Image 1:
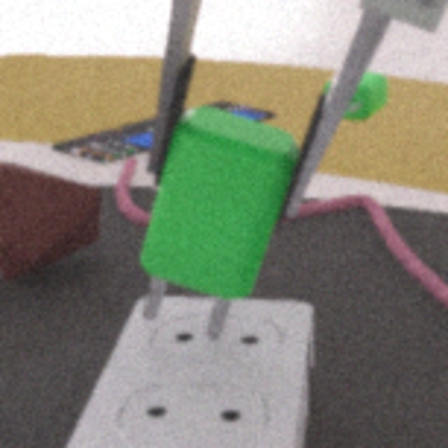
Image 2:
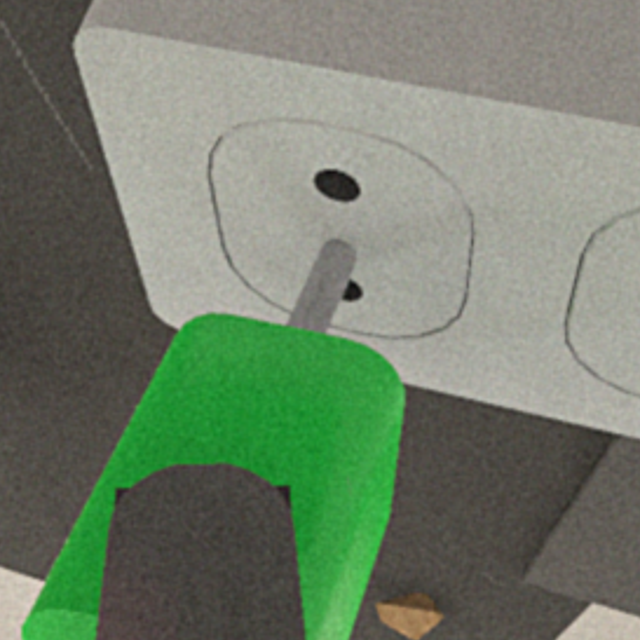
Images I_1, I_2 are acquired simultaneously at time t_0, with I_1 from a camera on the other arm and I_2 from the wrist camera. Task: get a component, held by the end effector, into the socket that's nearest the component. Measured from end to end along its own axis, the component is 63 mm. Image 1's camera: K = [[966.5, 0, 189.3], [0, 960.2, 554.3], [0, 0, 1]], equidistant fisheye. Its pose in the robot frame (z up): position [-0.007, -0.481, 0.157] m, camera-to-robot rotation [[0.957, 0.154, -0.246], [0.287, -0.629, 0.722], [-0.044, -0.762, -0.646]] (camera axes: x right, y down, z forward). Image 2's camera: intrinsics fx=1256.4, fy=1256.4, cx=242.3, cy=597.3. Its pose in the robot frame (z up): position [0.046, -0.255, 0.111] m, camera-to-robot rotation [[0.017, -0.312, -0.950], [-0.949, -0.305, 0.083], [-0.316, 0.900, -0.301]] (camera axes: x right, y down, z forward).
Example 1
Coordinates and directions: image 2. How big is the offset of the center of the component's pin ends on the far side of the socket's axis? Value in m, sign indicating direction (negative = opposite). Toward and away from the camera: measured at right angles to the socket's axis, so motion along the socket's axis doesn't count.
0.0101
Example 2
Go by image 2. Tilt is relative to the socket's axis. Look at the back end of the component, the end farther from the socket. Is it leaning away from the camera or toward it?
Toward it
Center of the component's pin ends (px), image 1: [180, 326]
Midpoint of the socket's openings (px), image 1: [216, 338]
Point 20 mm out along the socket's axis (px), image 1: [214, 276]
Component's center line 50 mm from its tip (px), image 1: [228, 172]
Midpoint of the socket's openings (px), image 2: [339, 240]
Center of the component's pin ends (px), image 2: [335, 317]
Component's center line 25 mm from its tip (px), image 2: [274, 461]
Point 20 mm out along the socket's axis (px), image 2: [286, 389]
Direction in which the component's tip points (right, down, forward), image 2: [0.31, -0.76, 0.57]
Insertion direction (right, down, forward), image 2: [0.32, -0.90, 0.30]
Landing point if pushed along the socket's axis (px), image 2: [343, 293]
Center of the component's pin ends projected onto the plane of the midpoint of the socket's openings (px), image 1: [181, 337]
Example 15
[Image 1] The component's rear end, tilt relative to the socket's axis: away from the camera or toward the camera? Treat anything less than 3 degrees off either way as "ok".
Toward
